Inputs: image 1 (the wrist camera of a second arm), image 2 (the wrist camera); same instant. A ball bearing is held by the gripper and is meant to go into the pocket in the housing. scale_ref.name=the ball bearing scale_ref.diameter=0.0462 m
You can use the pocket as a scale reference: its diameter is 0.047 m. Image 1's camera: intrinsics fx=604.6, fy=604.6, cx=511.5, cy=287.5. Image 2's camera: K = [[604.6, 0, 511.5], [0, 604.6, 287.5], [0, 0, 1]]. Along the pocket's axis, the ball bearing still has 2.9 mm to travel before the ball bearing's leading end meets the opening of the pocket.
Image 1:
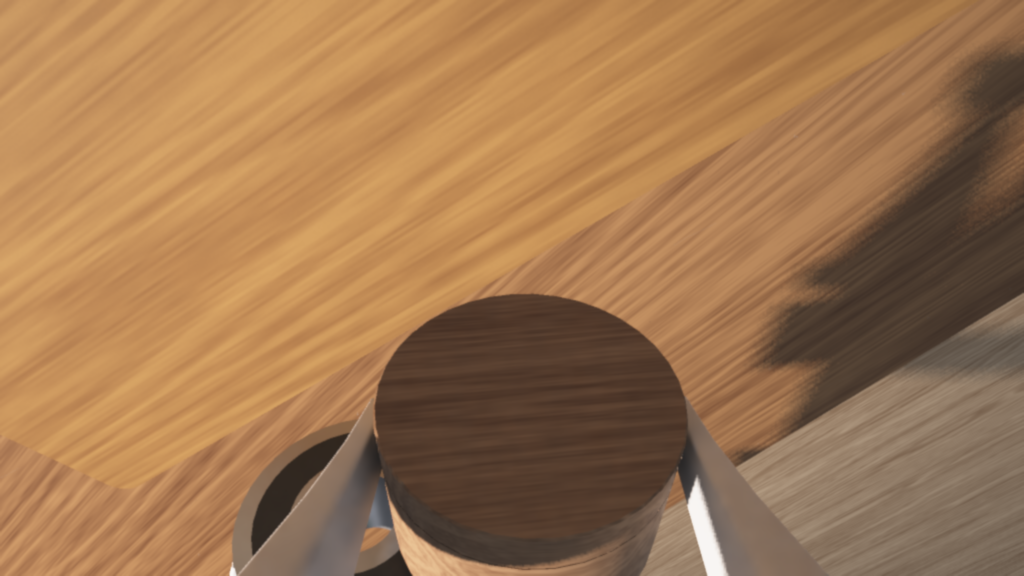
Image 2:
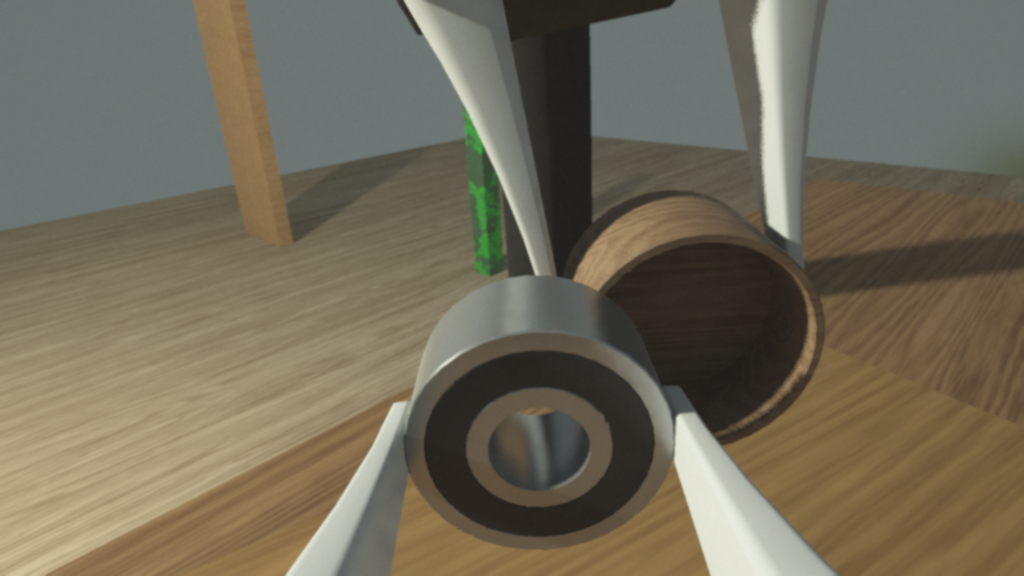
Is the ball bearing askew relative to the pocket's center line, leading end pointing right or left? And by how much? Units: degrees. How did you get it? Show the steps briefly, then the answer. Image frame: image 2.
Leading end at (534, 379)
20 mm back along its center line: (538, 442)
If it were straight, that would be at (538, 442)
The difference has a component of 0.0 px left
At about 5.69 px/mm, that's 0.0 / 5.69 = 0.0 mm
Its back end leans asin(0.0 / 20) = 0° that way
Answer: 0 degrees
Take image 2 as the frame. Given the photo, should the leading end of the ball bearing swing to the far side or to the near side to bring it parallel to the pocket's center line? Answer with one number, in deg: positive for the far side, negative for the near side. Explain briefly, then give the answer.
If it were straight, the ball bearing would be seen about 32° from end-on
It's seen about 32° from end-on
Its back end leans 32 - 32 = 0°
Answer: 0
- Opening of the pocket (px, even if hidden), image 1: (524, 496)
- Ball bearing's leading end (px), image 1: (354, 511)
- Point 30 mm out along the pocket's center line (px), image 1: (521, 568)
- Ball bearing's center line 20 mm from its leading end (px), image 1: (368, 559)
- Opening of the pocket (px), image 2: (698, 351)
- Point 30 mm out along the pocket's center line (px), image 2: (751, 445)
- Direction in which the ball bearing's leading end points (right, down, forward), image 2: [0.00, -0.40, 0.92]
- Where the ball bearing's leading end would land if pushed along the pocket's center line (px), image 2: (534, 371)
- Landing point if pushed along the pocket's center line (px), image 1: (352, 503)
